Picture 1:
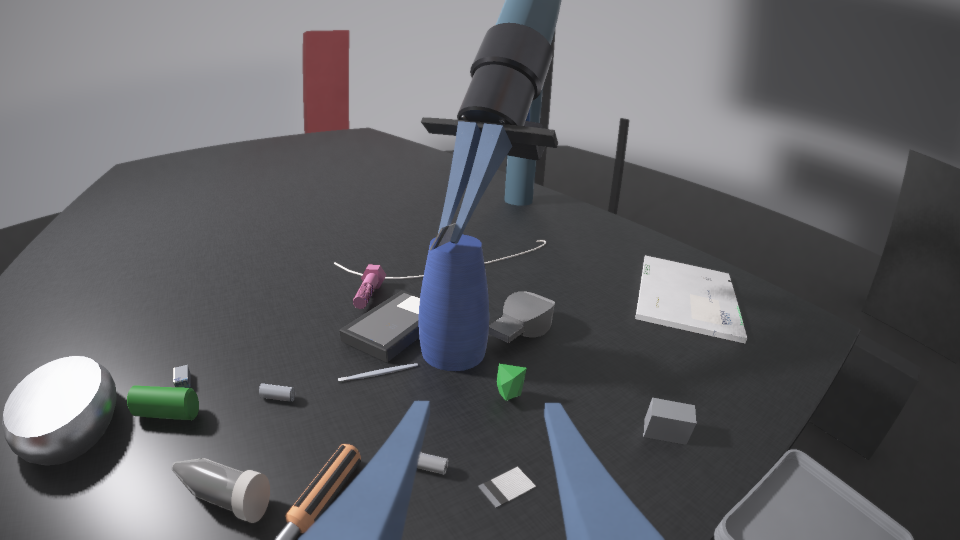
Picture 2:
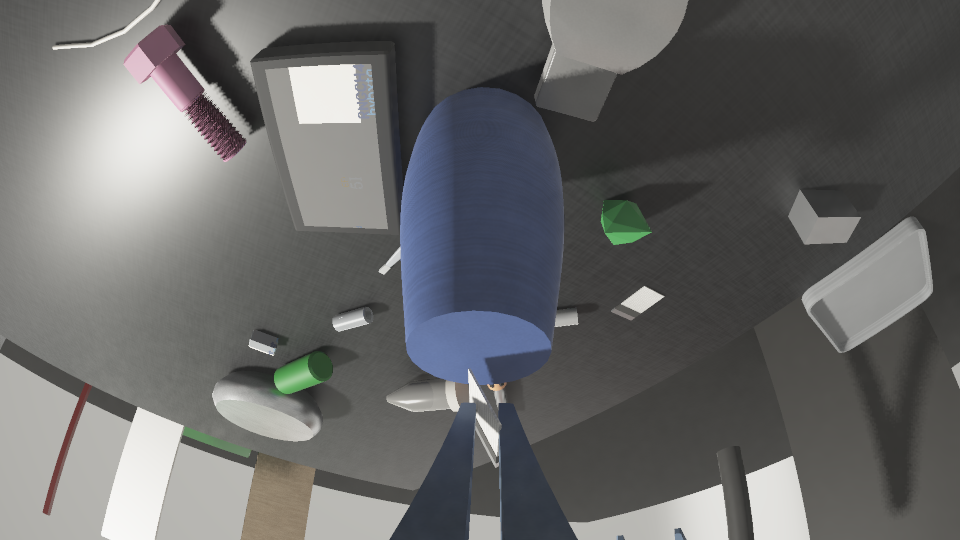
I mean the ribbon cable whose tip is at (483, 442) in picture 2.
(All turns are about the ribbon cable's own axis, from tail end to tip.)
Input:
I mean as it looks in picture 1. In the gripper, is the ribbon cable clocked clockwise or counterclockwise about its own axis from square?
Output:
clockwise
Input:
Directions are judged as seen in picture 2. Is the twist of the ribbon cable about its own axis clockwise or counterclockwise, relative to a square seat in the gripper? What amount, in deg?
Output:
counterclockwise, 26°
